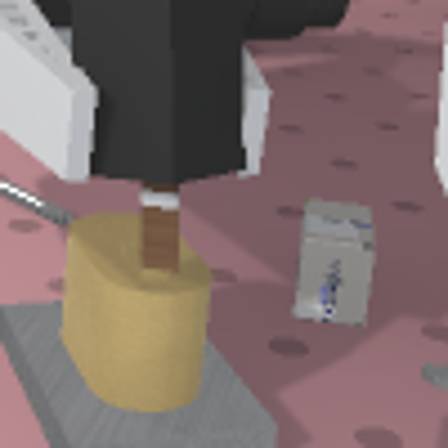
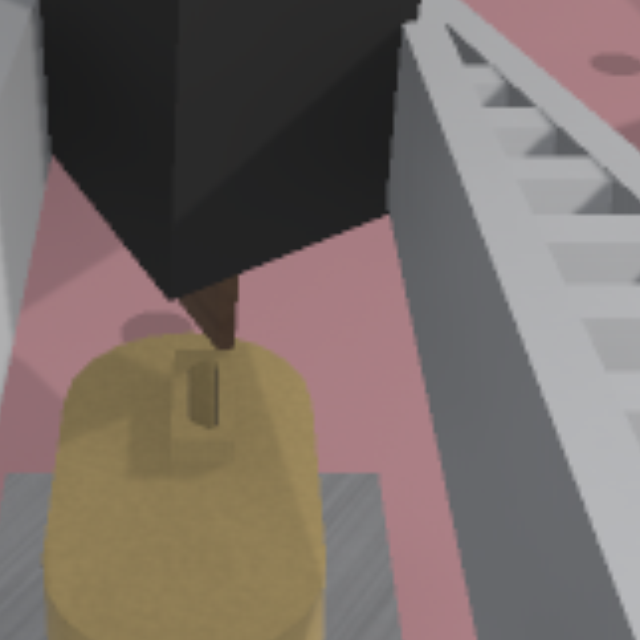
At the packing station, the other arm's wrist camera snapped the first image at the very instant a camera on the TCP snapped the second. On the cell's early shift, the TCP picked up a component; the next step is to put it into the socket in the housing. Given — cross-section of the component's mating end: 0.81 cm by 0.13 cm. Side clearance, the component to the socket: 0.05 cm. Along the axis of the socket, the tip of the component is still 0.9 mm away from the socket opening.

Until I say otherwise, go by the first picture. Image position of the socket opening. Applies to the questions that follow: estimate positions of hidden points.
[145, 254]
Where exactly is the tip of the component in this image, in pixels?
[162, 269]
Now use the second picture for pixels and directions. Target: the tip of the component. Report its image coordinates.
[203, 322]
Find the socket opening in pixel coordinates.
[203, 392]
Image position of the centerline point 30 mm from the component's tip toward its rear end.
[218, 34]
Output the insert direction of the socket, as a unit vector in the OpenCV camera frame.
[0.00, 0.91, 0.42]
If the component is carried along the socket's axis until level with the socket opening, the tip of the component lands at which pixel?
[203, 331]
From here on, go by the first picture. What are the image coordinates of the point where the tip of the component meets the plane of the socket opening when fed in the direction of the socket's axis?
[161, 274]
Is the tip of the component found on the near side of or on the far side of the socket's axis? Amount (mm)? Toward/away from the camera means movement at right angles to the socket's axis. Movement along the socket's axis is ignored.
near side, 8.0 mm
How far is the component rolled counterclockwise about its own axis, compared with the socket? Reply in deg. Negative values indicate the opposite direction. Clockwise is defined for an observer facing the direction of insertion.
+31
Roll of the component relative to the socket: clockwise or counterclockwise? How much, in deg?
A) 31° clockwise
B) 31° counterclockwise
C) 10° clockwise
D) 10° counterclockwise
B
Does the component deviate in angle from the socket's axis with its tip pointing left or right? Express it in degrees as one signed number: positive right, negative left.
+6
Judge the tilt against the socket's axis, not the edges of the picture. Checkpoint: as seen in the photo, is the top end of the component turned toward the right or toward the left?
left
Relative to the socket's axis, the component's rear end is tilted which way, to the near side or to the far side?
far side
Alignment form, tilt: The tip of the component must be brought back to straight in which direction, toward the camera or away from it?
The tip must be brought back 10° away from the camera.
